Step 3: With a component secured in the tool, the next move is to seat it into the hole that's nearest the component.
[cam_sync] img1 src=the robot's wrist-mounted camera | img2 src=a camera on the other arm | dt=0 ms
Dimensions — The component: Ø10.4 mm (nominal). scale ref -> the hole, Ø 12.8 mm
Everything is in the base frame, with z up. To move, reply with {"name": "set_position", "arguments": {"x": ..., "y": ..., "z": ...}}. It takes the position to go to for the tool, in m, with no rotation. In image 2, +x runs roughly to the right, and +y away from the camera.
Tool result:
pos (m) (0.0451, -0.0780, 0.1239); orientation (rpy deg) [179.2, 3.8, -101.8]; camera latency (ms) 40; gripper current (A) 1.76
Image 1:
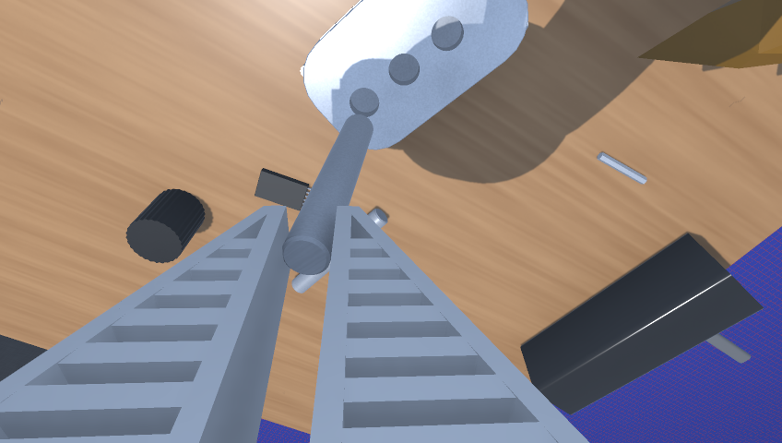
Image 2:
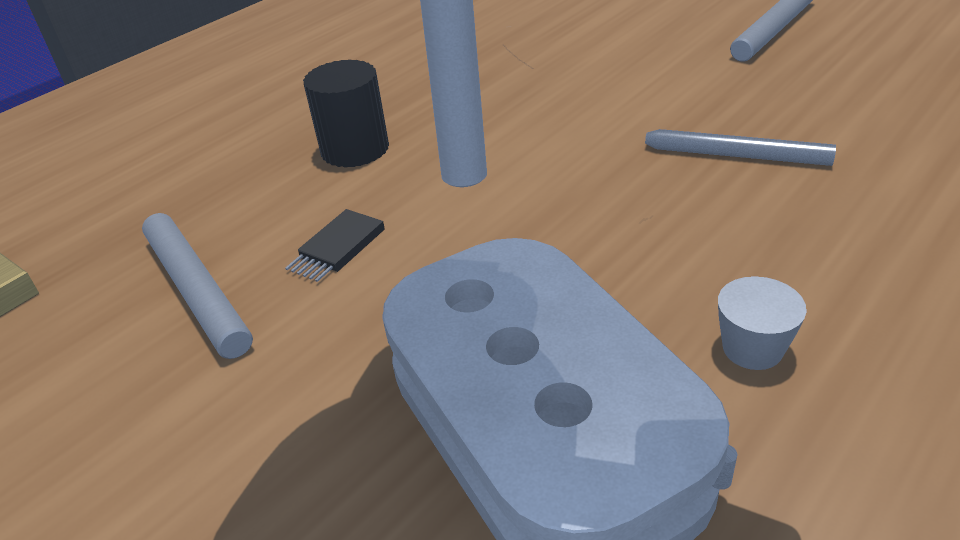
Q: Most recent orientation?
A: [179.2, 3.8, -101.8]
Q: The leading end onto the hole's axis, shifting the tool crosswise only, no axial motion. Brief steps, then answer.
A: Now at (0.0451, -0.0780, 0.1239)
Move by (-0.0022, 0.0007, 0.0000)
x: 0.0451 - 0.0022 = 0.0429
y: -0.0780 + 0.0007 = -0.0773
z: 0.1239 + 0.0000 = 0.1239
=> {"name": "set_position", "arguments": {"x": 0.0429, "y": -0.0773, "z": 0.1239}}
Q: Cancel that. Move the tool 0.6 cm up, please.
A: {"name": "set_position", "arguments": {"x": 0.0451, "y": -0.0780, "z": 0.1299}}
